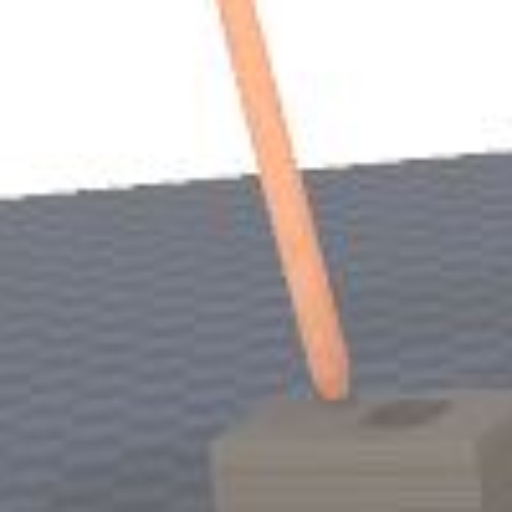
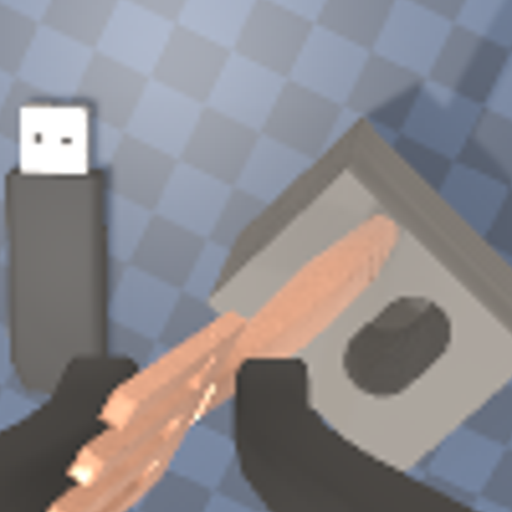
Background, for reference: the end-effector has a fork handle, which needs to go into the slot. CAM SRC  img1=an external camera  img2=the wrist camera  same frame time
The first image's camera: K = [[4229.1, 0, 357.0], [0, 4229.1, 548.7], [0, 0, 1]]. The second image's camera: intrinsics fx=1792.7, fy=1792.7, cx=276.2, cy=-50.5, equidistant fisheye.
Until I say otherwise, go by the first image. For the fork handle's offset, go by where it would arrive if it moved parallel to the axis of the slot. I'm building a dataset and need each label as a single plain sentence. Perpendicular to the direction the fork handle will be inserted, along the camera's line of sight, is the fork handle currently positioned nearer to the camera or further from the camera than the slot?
It is positioned further from the camera.
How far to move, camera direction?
13.0 mm toward the camera.
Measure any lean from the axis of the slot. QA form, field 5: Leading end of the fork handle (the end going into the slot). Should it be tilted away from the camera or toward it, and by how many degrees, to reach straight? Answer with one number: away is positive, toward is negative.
4°
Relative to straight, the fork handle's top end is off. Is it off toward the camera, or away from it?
away
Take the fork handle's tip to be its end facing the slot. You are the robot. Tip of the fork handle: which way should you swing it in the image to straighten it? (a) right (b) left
b
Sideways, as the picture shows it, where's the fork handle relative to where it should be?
Too far left
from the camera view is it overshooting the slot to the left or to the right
to the left
